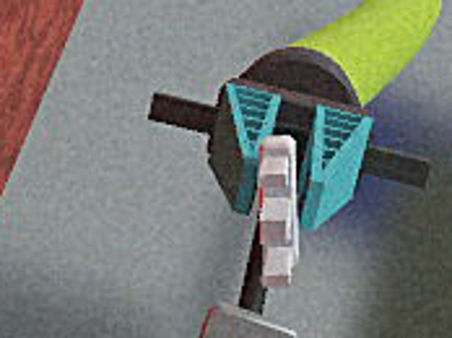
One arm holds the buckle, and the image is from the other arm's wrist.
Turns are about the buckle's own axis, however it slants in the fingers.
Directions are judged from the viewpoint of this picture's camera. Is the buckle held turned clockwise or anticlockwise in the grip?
anticlockwise
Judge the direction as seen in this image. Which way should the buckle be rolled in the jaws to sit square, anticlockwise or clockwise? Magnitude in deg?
15.9° clockwise
